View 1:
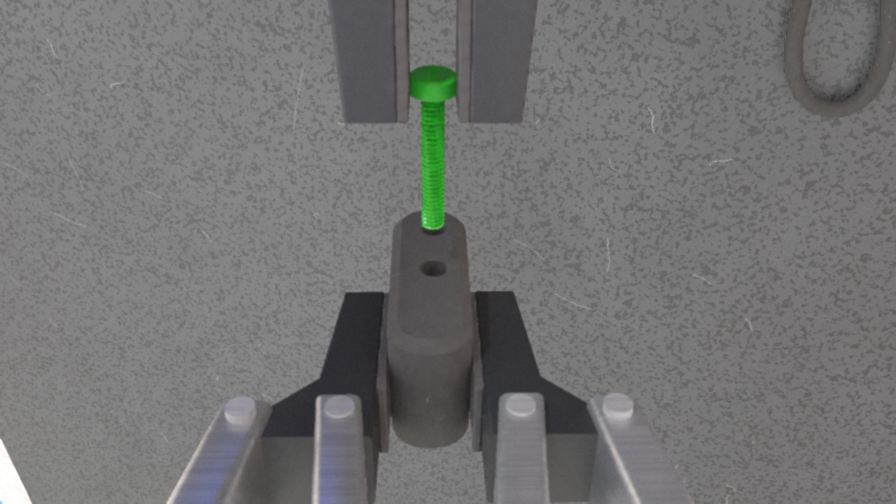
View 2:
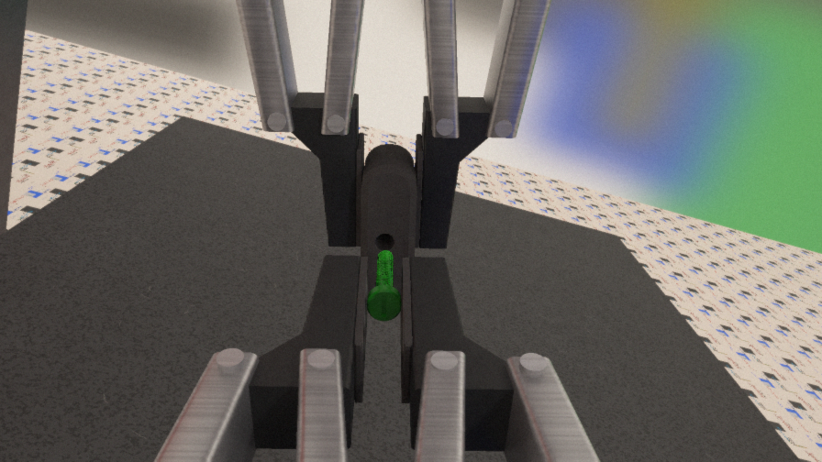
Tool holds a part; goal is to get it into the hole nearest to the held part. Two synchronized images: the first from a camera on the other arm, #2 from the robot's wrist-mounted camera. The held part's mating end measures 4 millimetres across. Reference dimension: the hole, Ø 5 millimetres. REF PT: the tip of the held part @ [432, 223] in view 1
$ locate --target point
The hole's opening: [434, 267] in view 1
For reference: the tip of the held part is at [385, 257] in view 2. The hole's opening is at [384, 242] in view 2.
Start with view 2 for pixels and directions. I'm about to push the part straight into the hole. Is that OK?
Yes. It's lined up and straight, so slide it straight in.
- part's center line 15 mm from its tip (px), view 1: [432, 148]
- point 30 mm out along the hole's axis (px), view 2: [383, 290]
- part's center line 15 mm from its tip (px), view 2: [384, 281]
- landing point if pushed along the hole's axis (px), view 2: [385, 243]
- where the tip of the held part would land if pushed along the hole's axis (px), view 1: [433, 266]
